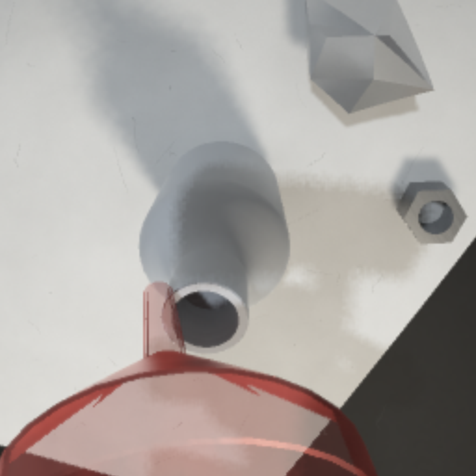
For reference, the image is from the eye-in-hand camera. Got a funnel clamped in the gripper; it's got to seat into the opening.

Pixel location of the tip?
x=158, y=294

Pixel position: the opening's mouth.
x=204, y=320

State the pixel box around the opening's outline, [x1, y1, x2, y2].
[170, 290, 238, 347]

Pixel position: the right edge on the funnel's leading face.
x=173, y=295

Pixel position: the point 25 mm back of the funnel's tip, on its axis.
x=164, y=358

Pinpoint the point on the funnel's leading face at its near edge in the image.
x=160, y=281

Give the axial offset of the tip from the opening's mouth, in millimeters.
1

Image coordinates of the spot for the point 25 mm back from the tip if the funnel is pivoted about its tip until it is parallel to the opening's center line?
x=140, y=355

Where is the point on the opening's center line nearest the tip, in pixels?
x=204, y=323

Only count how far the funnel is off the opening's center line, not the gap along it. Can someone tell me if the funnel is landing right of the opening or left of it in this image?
It's landing left of it.

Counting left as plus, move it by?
-12 mm

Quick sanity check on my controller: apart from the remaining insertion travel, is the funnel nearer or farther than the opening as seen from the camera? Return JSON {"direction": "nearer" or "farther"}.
{"direction": "nearer"}

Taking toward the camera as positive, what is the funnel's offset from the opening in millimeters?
6 mm
